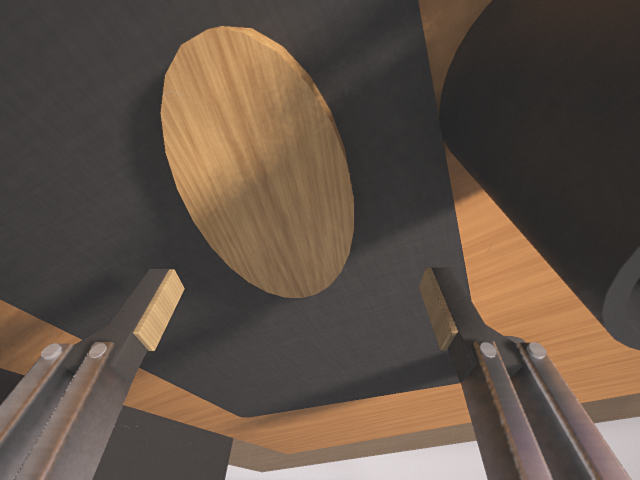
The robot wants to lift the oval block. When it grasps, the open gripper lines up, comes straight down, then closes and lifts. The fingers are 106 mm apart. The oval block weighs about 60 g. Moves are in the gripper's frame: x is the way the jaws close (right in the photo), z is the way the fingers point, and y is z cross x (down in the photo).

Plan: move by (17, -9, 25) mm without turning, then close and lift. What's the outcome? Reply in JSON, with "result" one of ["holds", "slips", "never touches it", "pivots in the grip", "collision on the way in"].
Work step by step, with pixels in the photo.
Open fingertips: (228, 226) and (446, 225)
Their height above the table: 7 mm
Way in: a finger hits the oval block at (216, 226).
Answer: {"result": "collision on the way in"}
